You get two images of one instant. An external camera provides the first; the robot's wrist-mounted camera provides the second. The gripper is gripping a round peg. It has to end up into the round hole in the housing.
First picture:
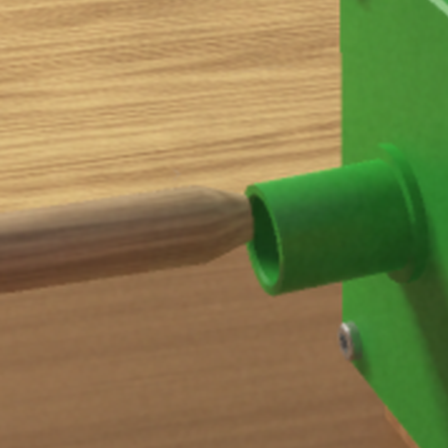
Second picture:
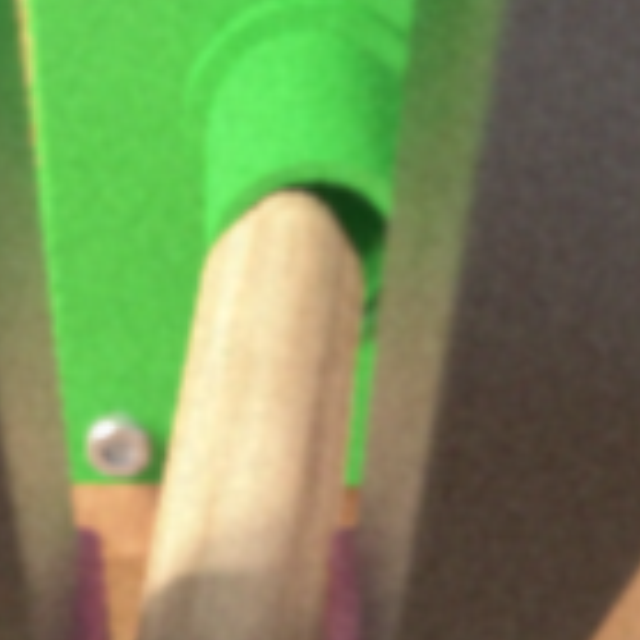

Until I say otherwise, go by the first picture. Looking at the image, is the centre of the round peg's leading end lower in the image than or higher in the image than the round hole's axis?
higher

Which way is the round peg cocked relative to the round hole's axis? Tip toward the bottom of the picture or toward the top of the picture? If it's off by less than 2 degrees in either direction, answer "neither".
down

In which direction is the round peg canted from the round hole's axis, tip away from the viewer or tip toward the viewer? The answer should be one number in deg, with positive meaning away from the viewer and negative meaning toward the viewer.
-5

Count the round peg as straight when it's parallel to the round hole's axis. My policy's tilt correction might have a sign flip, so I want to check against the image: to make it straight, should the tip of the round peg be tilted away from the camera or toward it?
The tip should be tilted away from the camera.
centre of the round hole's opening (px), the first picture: (262, 240)
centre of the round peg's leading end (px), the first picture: (247, 217)
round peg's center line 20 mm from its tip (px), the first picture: (105, 238)
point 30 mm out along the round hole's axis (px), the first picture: (53, 282)
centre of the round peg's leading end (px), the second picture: (291, 236)
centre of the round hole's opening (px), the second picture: (315, 264)
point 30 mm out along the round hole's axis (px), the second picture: (328, 525)
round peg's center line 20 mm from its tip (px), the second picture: (267, 402)
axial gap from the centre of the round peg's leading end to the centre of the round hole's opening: 1 mm
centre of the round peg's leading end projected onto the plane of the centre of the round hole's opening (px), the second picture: (290, 226)
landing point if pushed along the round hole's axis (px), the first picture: (256, 215)

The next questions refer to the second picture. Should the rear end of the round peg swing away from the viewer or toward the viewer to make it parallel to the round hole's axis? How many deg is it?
1 degree away

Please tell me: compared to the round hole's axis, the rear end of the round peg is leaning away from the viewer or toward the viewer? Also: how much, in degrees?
1 degree toward

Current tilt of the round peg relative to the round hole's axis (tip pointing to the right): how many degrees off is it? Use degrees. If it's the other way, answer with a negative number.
6
